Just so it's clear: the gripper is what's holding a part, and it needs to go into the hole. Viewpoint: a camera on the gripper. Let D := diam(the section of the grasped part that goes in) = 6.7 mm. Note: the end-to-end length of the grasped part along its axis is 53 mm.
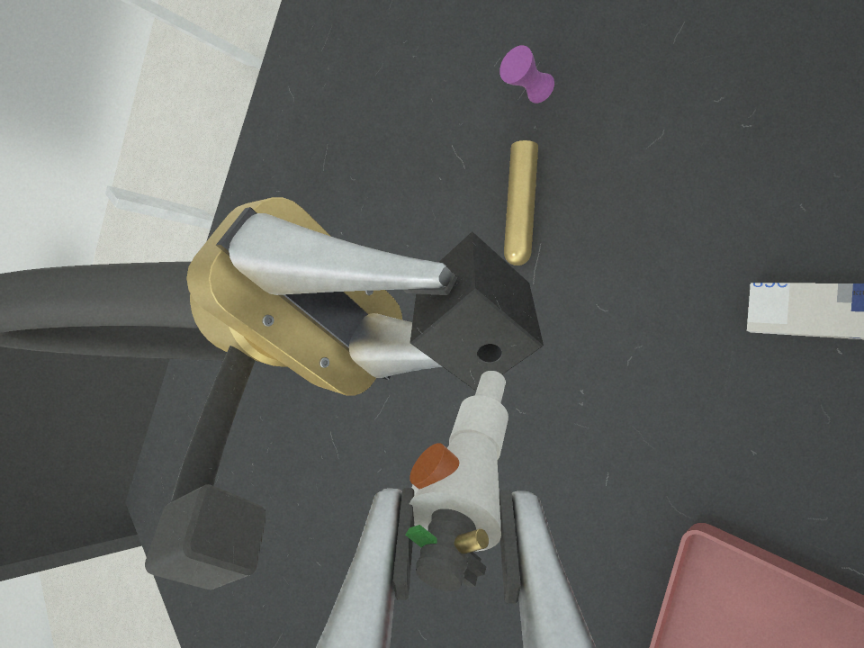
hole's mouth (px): (489, 353)
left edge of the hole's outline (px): (477, 354)
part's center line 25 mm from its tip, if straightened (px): (500, 457)
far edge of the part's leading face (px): (493, 389)
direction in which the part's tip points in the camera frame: [0.29, -0.57, 0.77]
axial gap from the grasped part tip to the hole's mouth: 14.8 mm
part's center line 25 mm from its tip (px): (472, 454)
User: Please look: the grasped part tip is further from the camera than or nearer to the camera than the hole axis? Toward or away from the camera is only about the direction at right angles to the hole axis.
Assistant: nearer
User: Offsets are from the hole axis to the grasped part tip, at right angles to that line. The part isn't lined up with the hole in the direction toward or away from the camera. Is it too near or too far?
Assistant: Too near
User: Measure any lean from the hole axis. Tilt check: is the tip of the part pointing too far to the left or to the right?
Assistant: right
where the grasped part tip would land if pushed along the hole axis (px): (490, 344)
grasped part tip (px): (493, 379)
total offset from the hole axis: 3.6 mm
